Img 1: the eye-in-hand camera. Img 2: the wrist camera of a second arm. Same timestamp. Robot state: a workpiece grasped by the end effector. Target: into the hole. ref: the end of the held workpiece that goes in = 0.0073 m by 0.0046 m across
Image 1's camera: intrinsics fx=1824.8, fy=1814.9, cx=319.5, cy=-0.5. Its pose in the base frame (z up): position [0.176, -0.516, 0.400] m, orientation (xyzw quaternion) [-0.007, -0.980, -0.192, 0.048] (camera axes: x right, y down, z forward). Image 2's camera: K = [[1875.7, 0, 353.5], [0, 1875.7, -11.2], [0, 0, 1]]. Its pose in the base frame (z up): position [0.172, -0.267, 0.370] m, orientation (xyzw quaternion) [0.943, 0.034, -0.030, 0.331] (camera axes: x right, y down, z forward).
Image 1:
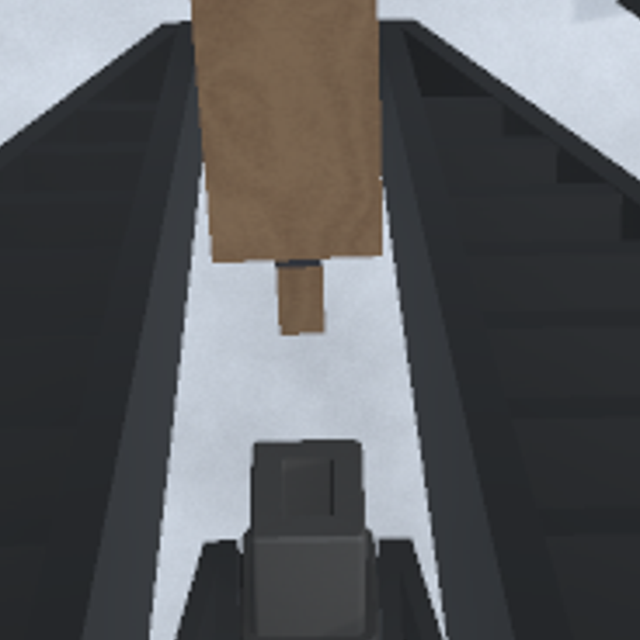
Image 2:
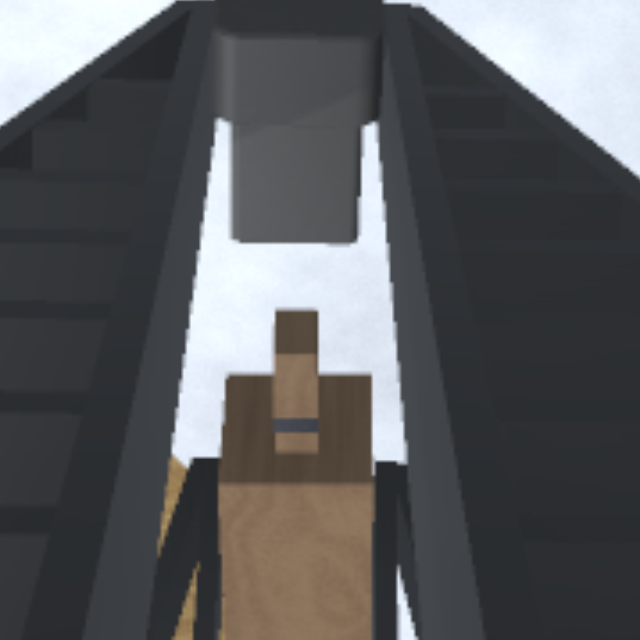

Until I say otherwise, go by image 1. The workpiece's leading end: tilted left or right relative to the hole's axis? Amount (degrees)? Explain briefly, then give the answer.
Leading end at (302, 312)
30 mm back along its center line: (289, 64)
If it were straight, that would be at (299, 63)
The difference has a component of 10.0 px left
At about 10.7 px/mm, that's 10.0 / 10.7 = 0.9 mm
Its tail end leans asin(0.9 / 30) = 2° that way, so its leading end points right
Final answer: right, 2°
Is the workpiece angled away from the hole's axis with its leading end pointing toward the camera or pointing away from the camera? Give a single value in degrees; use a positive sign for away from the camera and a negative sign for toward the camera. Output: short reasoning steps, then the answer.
If it were straight, the workpiece would be seen about 50° from end-on
It's seen about 50° from end-on
Its tail end leans 50 - 50 = 0°
Final answer: 0
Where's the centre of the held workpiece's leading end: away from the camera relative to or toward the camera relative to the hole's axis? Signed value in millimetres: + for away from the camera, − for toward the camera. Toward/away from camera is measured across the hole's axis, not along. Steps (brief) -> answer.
Image 1: leading end at (302, 312), hole at (307, 486)
Image 2: leading end at (295, 331), hole at (295, 198)
Let g be the gap along the axis, d the offset away from image 1's camera, and s the offset to the right in image 1
s ≈ -0.4 mm
In image 1 it looks 17.3 mm out along the axis: 0.7 g + 0.71 d = 17.3
In image 2 it looks 13.8 mm out along the axis: 0.8 g - 0.6 d = 13.8
Solving: g = 20.4 mm, d = 4.2 mm
Final answer: 4.2
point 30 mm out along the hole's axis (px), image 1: (305, 262)
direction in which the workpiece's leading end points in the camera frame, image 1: [0.03, 0.86, 0.50]
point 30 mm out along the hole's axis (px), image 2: (289, 428)
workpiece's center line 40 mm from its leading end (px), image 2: (300, 598)
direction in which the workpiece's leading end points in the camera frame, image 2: [0.00, -0.86, -0.51]
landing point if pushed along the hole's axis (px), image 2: (299, 172)
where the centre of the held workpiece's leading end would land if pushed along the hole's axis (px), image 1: (303, 459)
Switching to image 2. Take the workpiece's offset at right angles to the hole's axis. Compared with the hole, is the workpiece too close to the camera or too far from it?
Too far
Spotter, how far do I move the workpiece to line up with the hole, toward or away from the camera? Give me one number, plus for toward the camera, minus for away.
+4.1 mm
